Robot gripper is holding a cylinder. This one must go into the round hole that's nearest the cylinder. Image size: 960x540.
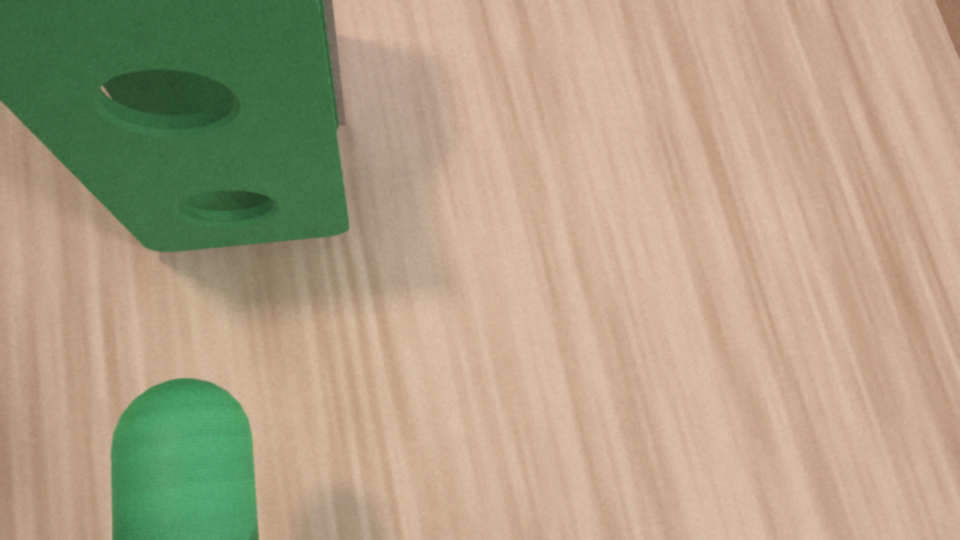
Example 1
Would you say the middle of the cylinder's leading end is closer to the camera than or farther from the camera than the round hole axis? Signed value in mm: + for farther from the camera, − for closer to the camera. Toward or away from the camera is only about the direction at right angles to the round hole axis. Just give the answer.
0
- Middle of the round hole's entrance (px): (168, 106)
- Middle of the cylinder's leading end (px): (180, 380)
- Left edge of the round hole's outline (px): (99, 103)
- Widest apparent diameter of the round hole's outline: 136 px
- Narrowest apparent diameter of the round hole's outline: 61 px
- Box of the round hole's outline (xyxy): [99, 72, 234, 134]
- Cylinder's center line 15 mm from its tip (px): (186, 505)
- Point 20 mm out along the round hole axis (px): (174, 245)
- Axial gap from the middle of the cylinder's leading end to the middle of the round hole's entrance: 37 mm
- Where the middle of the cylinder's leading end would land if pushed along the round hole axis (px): (169, 106)
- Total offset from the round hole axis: 0 mm
